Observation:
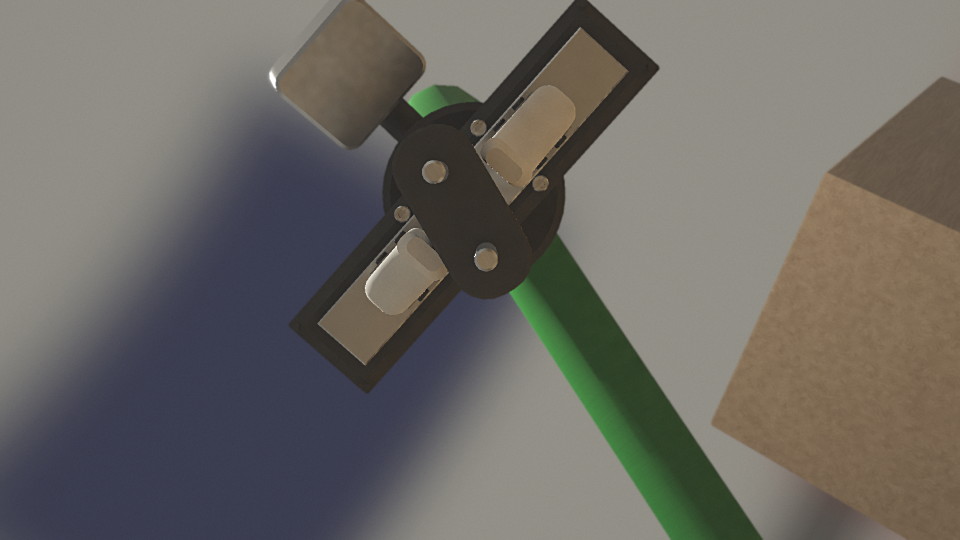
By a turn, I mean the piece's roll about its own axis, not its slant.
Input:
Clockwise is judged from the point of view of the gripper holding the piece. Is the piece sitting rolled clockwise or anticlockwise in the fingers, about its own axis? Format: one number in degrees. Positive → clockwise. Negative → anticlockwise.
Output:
-17
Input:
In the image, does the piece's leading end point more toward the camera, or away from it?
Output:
Toward
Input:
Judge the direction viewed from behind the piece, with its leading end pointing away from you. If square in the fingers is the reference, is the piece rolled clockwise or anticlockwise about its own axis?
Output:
Anticlockwise
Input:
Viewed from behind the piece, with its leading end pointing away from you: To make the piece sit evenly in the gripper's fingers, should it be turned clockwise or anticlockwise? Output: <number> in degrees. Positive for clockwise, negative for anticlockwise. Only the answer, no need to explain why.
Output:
17
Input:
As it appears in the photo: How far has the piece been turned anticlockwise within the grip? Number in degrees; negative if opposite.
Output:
-17
